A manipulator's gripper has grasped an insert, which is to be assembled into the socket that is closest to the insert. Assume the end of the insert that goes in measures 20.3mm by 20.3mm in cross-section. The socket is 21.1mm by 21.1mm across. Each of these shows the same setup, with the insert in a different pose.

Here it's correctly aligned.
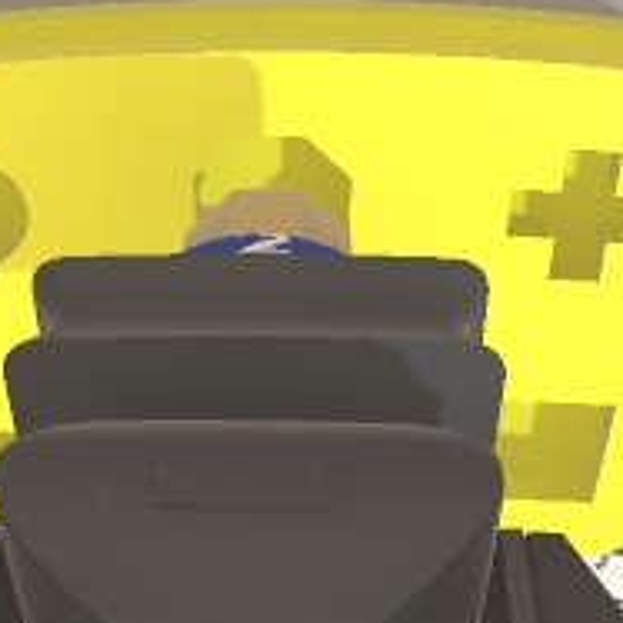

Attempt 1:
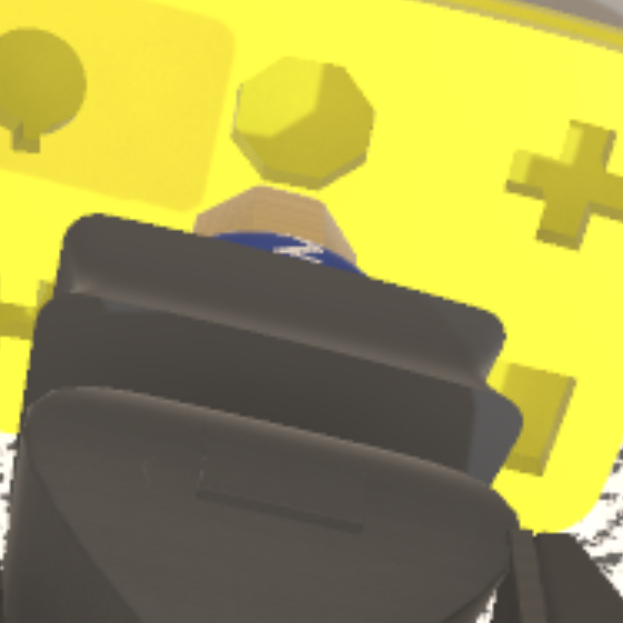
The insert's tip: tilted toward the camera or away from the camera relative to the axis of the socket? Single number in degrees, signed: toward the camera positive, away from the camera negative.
6

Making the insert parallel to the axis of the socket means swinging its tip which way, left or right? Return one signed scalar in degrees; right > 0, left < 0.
7

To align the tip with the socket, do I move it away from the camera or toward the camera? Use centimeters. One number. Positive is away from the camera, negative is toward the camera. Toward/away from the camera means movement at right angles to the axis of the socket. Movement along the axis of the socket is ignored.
-0.6
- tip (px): [269, 240]
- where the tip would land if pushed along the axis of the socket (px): [295, 157]

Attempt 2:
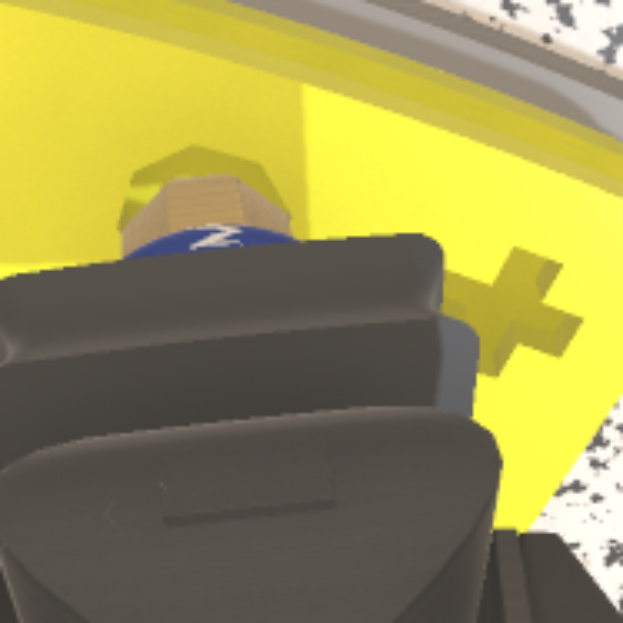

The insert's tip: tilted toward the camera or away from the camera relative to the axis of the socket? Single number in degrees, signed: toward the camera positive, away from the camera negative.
1

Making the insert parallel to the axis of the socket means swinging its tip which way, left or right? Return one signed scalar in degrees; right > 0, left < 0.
9

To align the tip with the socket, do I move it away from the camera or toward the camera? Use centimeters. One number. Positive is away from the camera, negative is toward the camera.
0.0
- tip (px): [203, 228]
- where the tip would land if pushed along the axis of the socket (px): [204, 220]

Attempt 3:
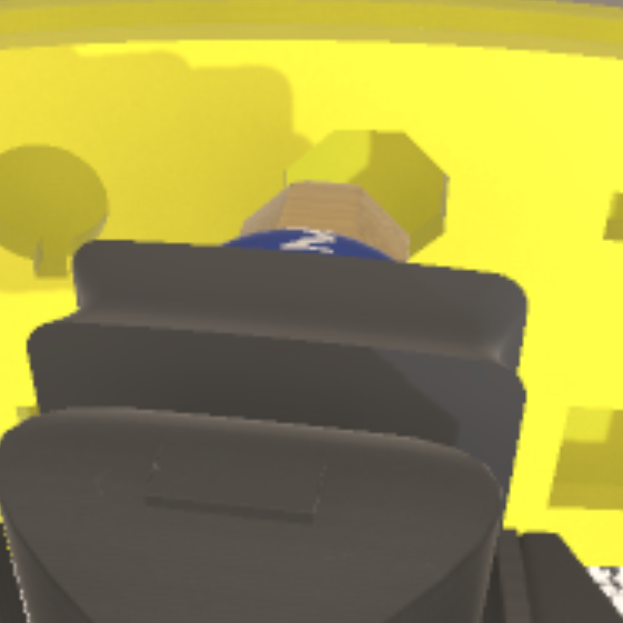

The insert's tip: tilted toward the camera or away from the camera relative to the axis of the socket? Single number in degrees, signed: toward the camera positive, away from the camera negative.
1

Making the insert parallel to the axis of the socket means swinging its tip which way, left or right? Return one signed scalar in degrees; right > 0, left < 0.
-8

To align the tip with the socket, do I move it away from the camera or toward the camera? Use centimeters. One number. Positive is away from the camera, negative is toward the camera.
-0.2
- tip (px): [331, 234]
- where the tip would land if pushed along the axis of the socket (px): [331, 215]
